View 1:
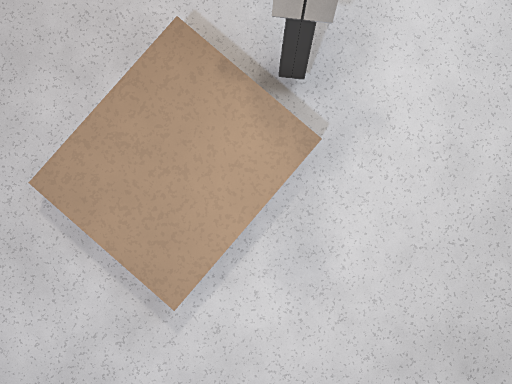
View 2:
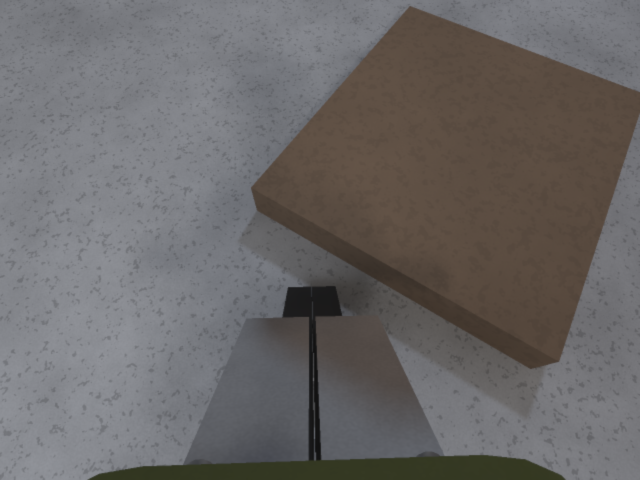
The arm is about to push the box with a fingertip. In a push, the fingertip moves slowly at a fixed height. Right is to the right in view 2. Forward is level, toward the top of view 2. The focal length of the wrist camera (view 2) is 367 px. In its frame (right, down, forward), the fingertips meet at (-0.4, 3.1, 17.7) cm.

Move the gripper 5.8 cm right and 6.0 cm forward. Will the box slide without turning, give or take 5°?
Yes.
